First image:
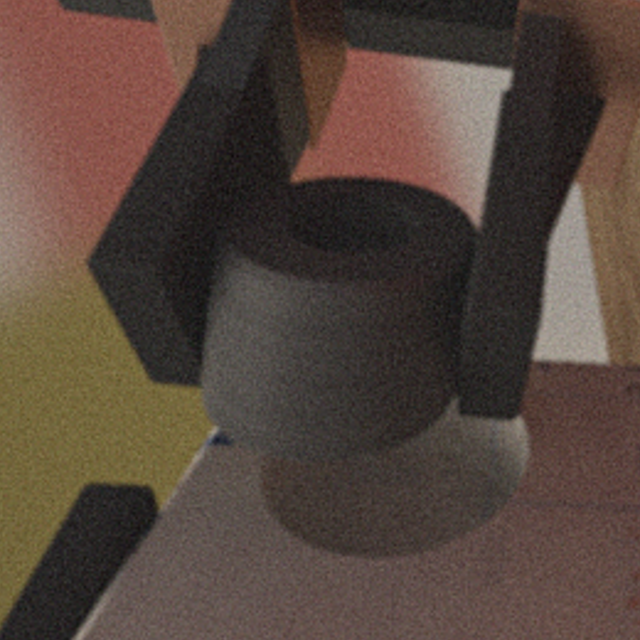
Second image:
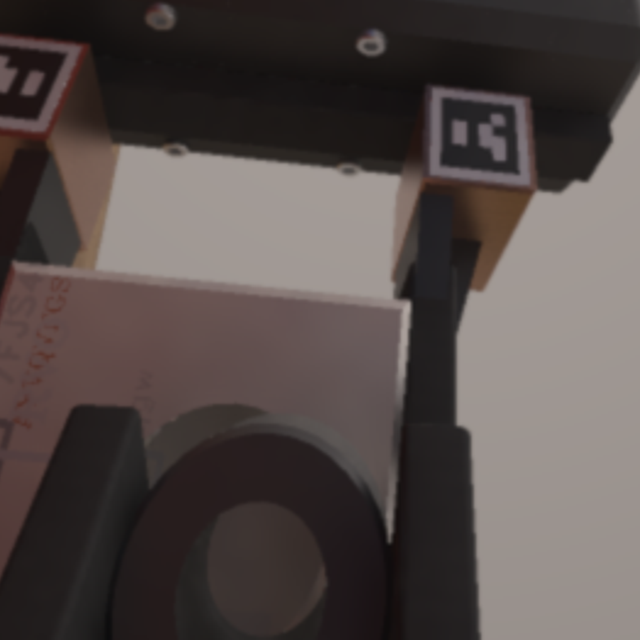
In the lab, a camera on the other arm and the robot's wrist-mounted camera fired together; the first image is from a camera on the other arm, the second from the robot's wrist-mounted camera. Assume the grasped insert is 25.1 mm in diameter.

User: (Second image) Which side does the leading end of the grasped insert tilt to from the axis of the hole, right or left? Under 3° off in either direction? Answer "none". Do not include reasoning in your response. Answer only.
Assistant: Right

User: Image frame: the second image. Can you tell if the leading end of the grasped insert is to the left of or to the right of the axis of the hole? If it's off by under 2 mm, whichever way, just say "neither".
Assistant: Right

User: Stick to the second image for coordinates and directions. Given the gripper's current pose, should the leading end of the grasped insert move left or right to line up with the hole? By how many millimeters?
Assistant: Left, 6.6 mm

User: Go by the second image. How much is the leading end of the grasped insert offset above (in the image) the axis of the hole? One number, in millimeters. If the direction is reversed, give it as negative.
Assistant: 0.3
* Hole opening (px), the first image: [399, 447]
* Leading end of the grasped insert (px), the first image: [337, 371]
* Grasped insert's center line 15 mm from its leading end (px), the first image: [353, 231]
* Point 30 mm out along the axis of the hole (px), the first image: [412, 169]
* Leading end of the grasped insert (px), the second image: [270, 554]
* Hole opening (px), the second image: [213, 542]
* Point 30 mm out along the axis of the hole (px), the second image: [178, 619]
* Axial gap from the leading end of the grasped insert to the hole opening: 8.6 mm
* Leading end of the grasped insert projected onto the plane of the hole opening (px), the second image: [272, 537]
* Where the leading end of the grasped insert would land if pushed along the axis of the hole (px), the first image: [334, 450]

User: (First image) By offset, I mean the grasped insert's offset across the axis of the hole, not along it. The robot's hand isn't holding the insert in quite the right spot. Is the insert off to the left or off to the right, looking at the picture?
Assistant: It's off to the left.
